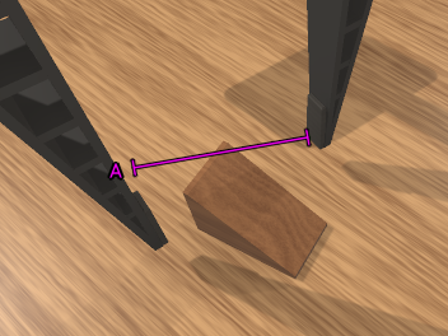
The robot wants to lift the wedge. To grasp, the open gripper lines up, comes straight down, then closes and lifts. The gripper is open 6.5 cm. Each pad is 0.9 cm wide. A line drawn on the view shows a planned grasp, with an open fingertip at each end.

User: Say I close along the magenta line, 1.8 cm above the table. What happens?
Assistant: It slips out as the fingers close.
